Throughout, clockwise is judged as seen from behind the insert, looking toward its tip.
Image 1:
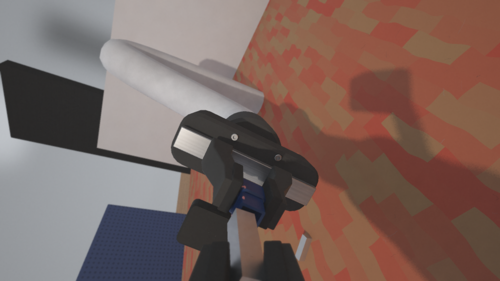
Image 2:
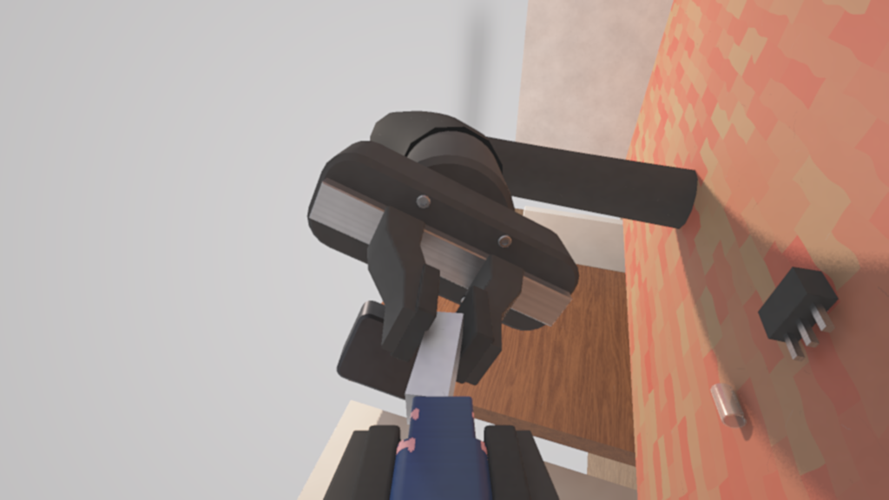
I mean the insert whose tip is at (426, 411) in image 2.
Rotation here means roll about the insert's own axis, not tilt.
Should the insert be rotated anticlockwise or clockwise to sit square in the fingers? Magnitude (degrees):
anticlockwise, 27.2 degrees

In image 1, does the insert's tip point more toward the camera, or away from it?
away
